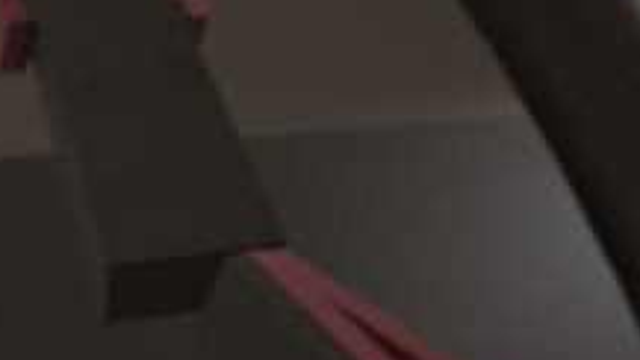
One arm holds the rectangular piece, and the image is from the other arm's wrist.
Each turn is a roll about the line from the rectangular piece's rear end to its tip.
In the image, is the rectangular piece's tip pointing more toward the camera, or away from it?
toward
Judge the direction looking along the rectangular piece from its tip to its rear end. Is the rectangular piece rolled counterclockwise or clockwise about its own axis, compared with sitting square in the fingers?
counterclockwise
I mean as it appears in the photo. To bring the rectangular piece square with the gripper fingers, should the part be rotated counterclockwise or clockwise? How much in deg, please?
clockwise, 12°
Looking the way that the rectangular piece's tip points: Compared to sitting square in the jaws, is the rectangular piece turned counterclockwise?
no
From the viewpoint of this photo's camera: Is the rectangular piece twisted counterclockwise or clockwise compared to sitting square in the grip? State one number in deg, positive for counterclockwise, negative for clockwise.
12
